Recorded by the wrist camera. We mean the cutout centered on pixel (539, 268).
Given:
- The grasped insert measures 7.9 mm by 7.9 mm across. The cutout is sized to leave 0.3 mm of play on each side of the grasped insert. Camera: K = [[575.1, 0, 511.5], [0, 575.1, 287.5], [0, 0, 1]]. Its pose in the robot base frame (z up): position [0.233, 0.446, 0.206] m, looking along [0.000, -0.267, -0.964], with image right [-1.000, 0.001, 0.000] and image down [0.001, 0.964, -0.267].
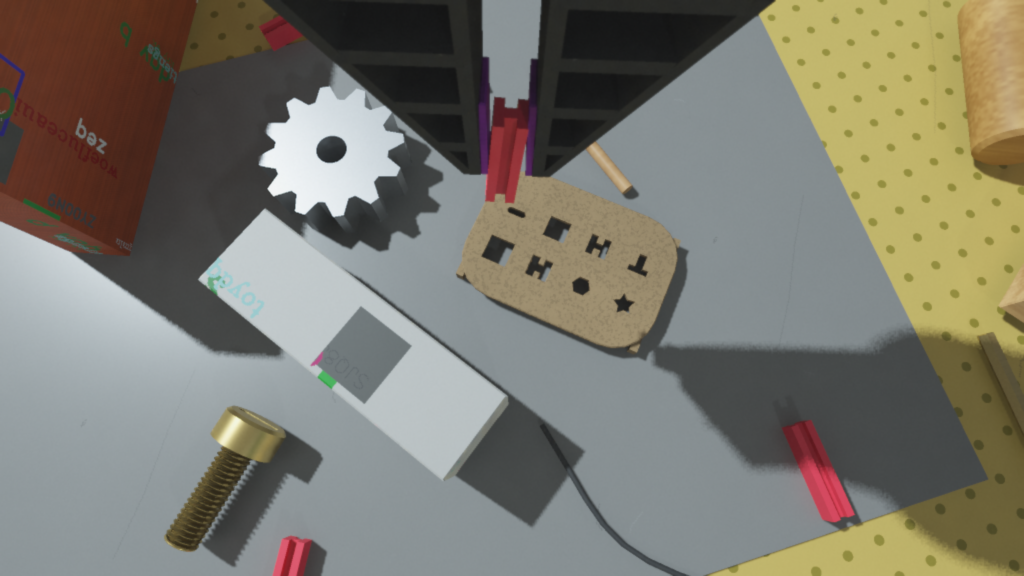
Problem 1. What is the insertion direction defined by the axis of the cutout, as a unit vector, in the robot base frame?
[0.00, 0.00, -1.00]
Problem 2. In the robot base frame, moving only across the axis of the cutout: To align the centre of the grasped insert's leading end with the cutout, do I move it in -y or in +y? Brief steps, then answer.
Move right ≈ 14.0 mm, along [-1.00, 0.05, 0.00]
Move away from the camera ≈ -0.2 mm, along [-0.05, -1.00, 0.00]
y: 14.0 × 0.05 + -0.2 × -1.0 = 0.9 mm
=> +y
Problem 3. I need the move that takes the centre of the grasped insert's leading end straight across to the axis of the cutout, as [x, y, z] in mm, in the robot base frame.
[-14.0, 1.0, 0.0]
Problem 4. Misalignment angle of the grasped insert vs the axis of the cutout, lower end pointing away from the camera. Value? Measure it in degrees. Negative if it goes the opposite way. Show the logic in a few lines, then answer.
Lower end at (500, 189)
30 mm back along its center line: (509, 123)
If it were straight, that would be at (497, 132)
The difference has a component of 9.8 px away from the camera
At about 3.93 px/mm, that's 9.8 / 3.93 = 2.5 mm
Its tail end leans asin(2.5 / 30) = 5° that way, so its lower end points toward the camera
=> -5
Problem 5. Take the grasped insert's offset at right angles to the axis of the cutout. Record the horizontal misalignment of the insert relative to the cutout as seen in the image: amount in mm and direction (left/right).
14.0 mm left
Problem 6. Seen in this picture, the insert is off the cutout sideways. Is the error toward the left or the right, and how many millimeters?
Toward the left, 14.0 mm
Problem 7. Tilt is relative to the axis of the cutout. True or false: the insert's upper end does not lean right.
false
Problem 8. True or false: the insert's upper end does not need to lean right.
true
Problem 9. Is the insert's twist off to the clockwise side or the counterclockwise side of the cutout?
counterclockwise
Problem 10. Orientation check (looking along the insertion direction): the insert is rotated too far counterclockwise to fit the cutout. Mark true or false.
True
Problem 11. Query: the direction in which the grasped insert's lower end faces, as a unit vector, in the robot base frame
[0.09, 0.08, -0.99]
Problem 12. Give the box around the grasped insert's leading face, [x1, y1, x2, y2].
[485, 176, 514, 203]
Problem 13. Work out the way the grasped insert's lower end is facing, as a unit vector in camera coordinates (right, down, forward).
[-0.09, 0.34, 0.94]
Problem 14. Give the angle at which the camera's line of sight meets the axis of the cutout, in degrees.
18 degrees
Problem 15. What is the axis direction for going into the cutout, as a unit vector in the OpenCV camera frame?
[0.00, 0.27, 0.96]
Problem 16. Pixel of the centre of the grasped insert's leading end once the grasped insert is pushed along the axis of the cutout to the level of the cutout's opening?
(503, 265)
